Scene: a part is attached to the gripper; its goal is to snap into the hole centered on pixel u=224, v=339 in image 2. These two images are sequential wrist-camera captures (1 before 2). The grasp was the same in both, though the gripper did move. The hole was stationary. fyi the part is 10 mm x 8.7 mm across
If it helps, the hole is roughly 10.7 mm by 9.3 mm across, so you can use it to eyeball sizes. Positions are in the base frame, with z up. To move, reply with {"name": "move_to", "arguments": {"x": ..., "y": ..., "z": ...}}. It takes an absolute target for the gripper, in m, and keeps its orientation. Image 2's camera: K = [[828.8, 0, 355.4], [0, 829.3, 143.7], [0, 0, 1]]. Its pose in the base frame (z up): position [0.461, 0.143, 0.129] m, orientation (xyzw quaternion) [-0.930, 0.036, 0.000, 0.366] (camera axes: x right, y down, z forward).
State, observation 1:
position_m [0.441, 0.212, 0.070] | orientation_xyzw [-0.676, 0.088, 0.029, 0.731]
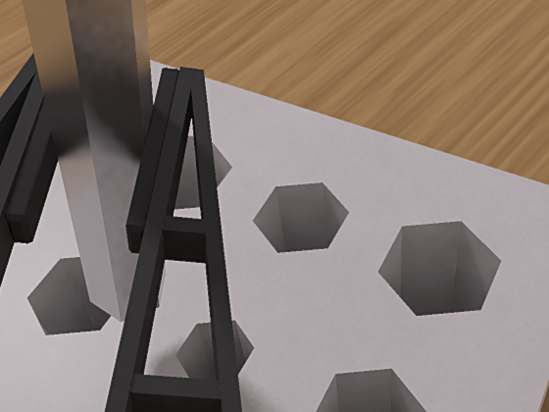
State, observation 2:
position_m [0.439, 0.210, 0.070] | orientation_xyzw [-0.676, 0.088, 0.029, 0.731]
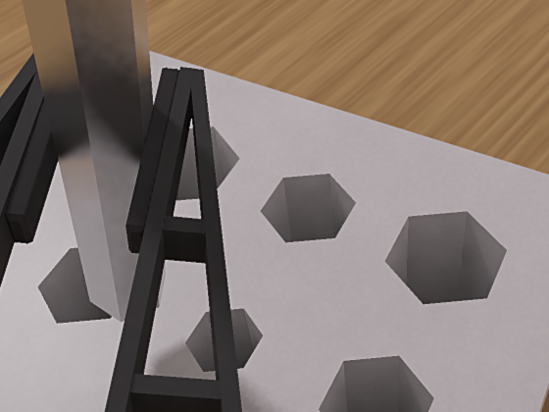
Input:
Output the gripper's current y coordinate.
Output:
0.210

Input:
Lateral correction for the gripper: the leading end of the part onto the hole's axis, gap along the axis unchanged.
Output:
{"name": "move_to", "arguments": {"x": 0.450, "y": 0.208, "z": 0.070}}

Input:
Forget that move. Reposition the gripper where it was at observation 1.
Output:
{"name": "move_to", "arguments": {"x": 0.441, "y": 0.212, "z": 0.070}}

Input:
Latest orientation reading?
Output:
[-0.676, 0.088, 0.029, 0.731]
